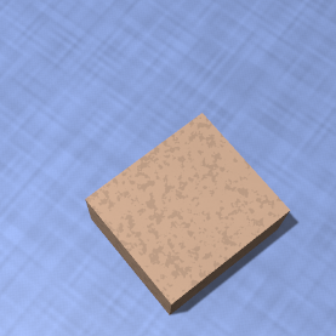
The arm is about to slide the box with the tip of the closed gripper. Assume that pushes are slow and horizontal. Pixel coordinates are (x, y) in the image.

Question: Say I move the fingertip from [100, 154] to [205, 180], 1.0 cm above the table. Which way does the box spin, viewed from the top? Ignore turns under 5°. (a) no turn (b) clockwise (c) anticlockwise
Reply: b
